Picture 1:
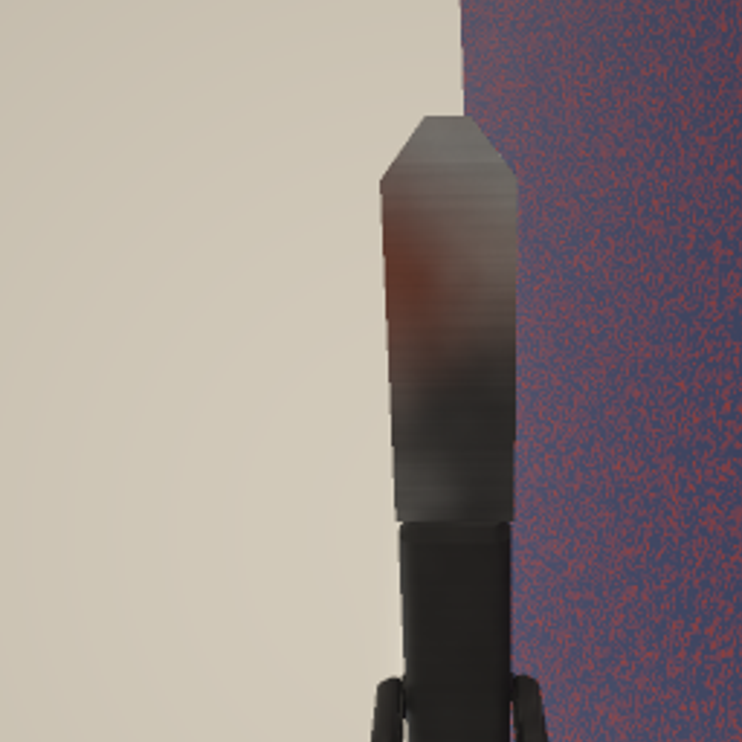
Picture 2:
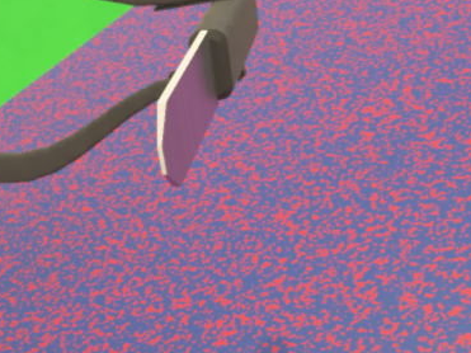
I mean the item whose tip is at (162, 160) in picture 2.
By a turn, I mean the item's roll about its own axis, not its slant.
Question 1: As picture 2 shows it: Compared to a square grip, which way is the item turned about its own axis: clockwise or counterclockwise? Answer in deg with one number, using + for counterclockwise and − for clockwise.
-3
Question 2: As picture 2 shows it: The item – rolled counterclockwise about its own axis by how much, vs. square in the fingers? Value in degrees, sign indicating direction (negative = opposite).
-3
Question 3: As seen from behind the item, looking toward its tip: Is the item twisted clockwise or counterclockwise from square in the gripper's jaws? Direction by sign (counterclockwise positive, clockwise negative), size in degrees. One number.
3
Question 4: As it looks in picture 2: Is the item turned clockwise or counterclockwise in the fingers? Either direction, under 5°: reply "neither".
neither
